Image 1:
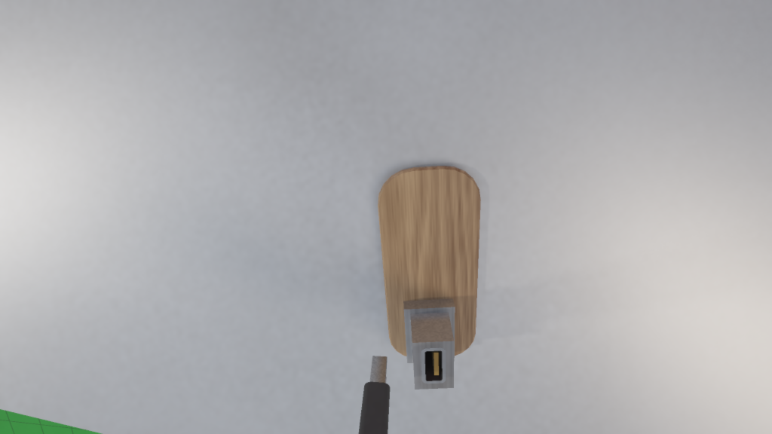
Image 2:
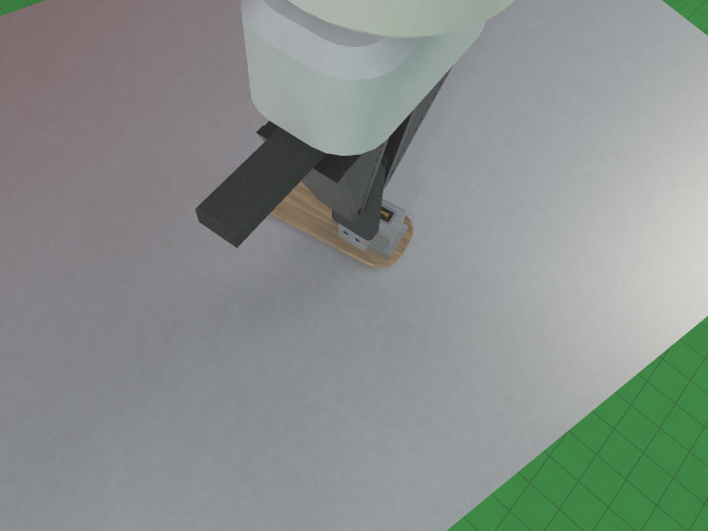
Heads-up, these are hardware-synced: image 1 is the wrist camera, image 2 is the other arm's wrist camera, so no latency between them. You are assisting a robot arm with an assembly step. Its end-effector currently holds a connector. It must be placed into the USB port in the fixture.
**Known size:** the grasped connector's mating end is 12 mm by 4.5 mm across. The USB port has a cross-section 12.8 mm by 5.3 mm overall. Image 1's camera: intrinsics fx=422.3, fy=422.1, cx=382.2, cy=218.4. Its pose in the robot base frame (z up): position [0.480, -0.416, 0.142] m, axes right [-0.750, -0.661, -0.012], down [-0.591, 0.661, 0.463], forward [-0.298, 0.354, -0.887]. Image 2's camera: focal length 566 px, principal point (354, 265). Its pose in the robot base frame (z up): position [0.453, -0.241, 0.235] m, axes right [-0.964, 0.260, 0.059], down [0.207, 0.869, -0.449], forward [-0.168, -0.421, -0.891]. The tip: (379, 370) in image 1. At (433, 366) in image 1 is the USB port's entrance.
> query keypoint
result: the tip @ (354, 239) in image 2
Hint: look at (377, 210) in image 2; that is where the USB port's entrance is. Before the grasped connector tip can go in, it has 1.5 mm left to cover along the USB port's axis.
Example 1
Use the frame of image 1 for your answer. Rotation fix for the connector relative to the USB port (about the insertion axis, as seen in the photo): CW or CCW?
CCW
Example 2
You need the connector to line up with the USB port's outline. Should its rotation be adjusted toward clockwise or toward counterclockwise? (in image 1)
It should be adjusted toward counterclockwise.
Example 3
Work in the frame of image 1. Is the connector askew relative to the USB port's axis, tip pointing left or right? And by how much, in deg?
2° right
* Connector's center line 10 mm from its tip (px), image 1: (377, 397)
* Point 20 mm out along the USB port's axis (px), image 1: (440, 424)
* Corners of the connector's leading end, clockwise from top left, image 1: (372, 355), (387, 356), (386, 384), (371, 383)
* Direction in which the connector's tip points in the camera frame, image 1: [0.06, -0.44, 0.90]
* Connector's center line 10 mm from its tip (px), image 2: (355, 226)
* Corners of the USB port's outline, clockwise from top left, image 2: (366, 198), (394, 212), (388, 222), (359, 208)
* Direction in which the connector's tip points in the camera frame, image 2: [-0.02, 0.43, 0.90]
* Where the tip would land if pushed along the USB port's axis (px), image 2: (354, 241)
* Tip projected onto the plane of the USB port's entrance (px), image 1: (379, 366)
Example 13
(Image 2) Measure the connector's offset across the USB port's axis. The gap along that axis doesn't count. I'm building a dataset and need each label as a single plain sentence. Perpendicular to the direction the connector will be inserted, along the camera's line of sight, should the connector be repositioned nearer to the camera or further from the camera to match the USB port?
It should be repositioned further from the camera.
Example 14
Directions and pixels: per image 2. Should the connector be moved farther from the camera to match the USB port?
Yes
